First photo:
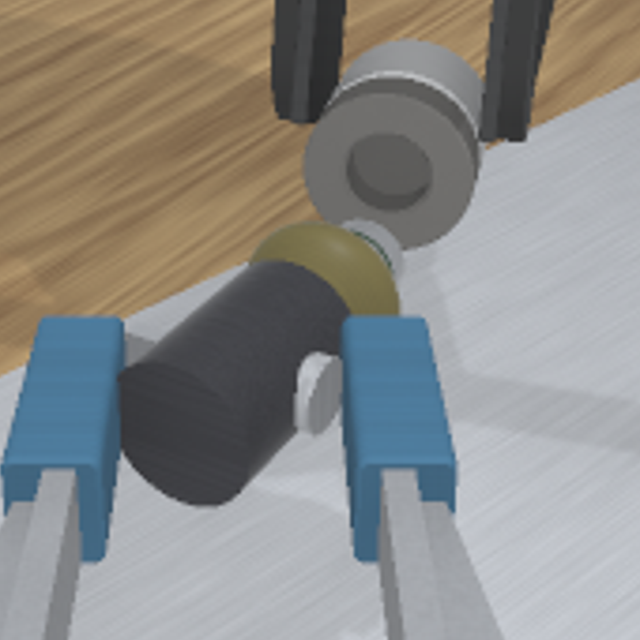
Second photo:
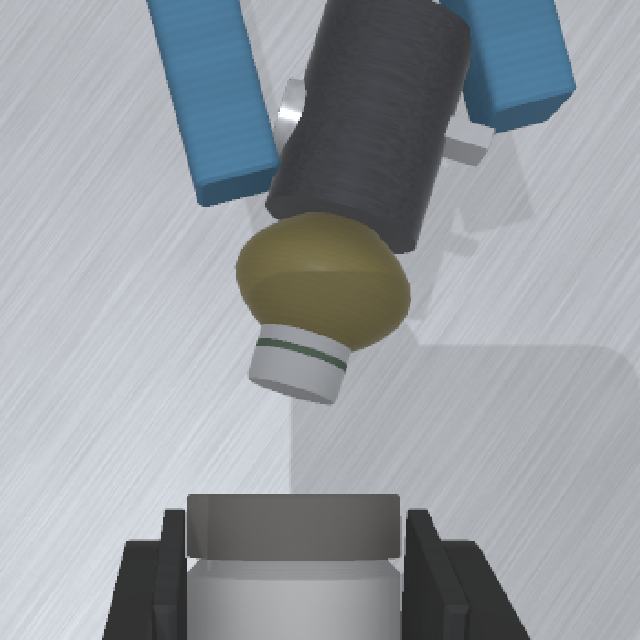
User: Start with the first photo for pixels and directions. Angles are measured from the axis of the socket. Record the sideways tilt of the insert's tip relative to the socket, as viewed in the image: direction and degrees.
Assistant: Right, 15°

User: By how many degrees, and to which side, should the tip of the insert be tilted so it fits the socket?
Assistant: 15° to the left

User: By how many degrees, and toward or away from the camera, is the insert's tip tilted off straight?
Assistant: 7 degrees, toward the camera.

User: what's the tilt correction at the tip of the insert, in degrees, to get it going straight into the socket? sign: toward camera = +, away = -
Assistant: -7°

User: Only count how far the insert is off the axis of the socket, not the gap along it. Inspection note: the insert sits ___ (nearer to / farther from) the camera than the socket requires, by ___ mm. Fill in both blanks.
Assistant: Farther from, 6 mm

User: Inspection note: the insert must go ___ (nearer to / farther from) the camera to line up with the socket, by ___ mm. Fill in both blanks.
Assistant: Nearer to, 6 mm
